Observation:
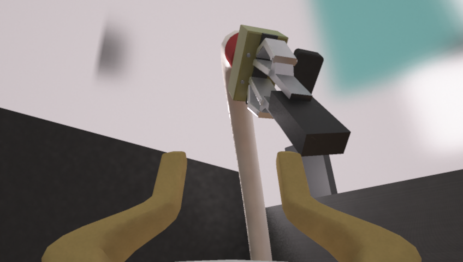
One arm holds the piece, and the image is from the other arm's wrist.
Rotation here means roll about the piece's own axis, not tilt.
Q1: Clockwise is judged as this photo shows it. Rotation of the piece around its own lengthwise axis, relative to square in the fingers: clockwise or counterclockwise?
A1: counterclockwise
